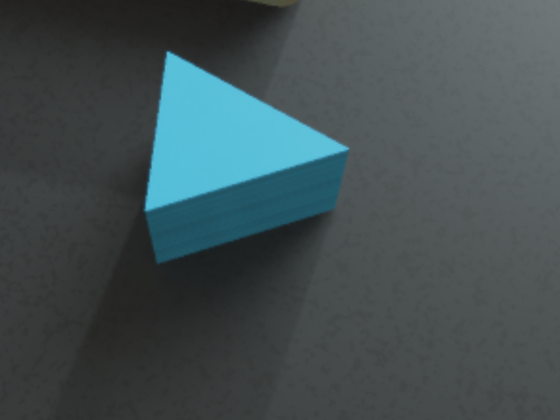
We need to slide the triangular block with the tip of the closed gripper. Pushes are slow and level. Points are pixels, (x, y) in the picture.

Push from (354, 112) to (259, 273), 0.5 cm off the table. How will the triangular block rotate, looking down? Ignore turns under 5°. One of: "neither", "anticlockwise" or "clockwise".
clockwise
